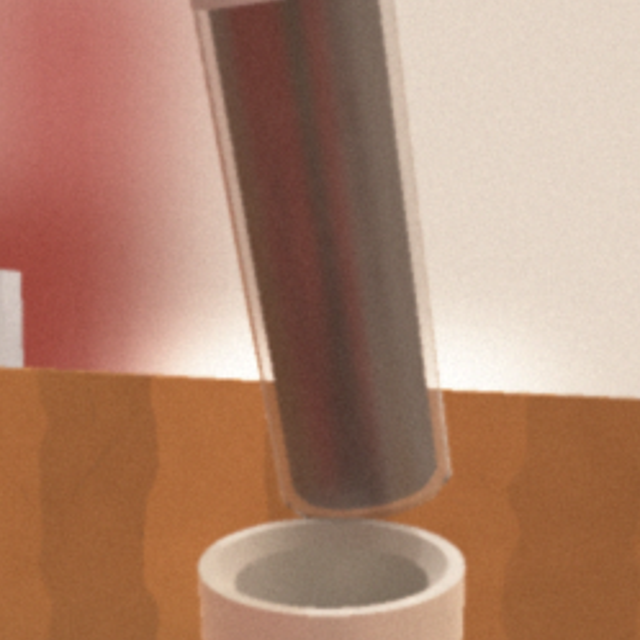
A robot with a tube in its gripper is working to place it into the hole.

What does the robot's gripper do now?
Tilt the tube's back end 8° to the right, pivoting on its leading end. Shift the tube 3 mm to the left and 9 mm nearer to the camera. Then guide it straight in.
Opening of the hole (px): (331, 562)
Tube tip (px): (367, 492)
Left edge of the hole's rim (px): (234, 562)
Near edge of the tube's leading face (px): (368, 520)
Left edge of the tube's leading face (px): (291, 503)
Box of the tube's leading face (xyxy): [291, 464, 443, 522]
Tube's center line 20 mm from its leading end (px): (335, 283)
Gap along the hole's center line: 4 mm
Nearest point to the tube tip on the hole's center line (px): (331, 523)
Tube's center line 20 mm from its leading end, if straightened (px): (368, 279)
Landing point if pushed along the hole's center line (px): (367, 529)
